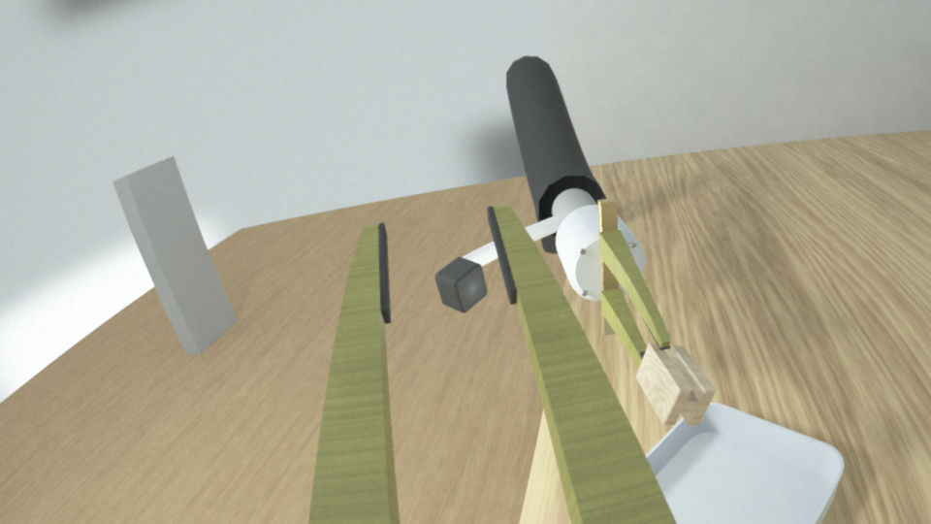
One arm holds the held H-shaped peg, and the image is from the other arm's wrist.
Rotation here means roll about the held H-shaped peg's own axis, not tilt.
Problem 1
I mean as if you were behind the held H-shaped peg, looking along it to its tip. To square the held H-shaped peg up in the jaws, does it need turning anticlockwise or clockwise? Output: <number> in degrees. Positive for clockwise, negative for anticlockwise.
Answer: 18.2
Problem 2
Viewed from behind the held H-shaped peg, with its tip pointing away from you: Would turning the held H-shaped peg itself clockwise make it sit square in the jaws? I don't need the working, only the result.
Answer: yes
